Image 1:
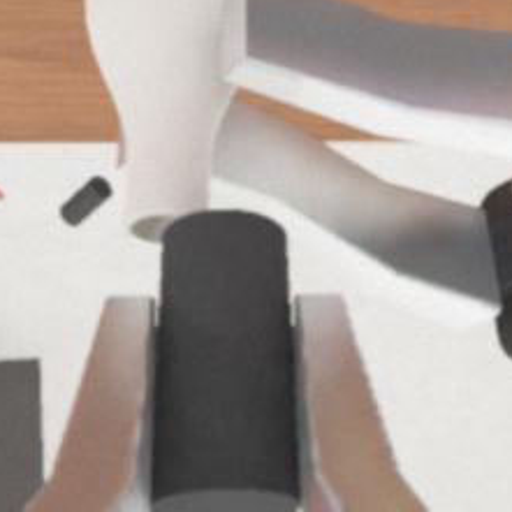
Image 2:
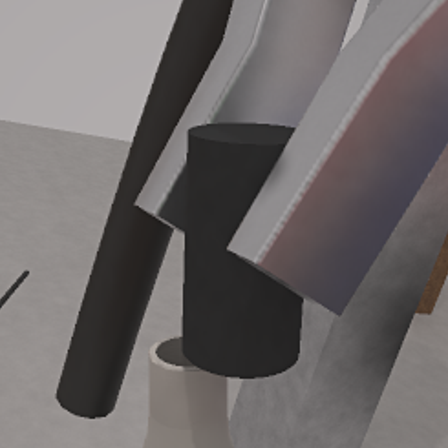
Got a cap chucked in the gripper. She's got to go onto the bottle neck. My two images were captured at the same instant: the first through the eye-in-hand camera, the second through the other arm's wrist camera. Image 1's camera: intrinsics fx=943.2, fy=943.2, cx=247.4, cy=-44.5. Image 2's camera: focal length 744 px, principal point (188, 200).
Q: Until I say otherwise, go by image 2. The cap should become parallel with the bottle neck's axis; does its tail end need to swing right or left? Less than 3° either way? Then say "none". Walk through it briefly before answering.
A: Leading end at (240, 351)
30 mm back along its center line: (250, 141)
If it were straight, that would be at (244, 141)
The difference has a component of 6.4 px right
At about 7.71 px/mm, that's 6.4 / 7.71 = 0.8 mm
Its tail end leans asin(0.8 / 30) = 2° that way, so its leading end points left
So: none
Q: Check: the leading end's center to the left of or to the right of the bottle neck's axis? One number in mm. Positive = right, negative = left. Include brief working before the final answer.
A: Leading end at (240, 351), bottle neck at (188, 351)
Gap along the axis ≈ 2.4 mm
Pushed straight on, it lands at (239, 366)
Its miss has a component of 51.5 px right
Scale that way ≈ 6.93 px/mm
Offset = 51.5 / 6.93 = 7.4 mm
So: 7.4
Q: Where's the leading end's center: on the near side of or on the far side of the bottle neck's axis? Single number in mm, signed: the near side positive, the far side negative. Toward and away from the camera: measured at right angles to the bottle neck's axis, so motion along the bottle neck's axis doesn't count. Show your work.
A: Image 2: leading end at (240, 351), bottle neck at (188, 351)
Image 1: leading end at (224, 236), bottle neck at (165, 230)
Let g be the gap along the axis, d the offset away from image 2's camera, and s the offset to the right in image 2
s ≈ 7.4 mm
In image 2 it looks 0.0 mm out along the axis: 0.89 g + 0.45 d - 0.02 s = 0.0
In image 1 it looks 7.7 mm across the axis (right is positive): -0.86 d + 0.51 s = 7.7
Solving: g = 2.5 mm, d = -4.6 mm
So: 4.6
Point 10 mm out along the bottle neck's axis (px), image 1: (162, 305)
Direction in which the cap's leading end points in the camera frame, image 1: [-0.02, -0.75, 0.66]
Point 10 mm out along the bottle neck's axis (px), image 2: (188, 288)
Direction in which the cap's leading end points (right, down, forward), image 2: [-0.03, 0.97, 0.26]
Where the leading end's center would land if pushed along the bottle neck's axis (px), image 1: (224, 218)
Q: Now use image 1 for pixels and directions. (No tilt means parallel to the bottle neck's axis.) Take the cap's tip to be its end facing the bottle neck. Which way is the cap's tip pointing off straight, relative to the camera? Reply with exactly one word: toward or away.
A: away
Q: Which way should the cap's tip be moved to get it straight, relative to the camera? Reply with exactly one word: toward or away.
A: toward
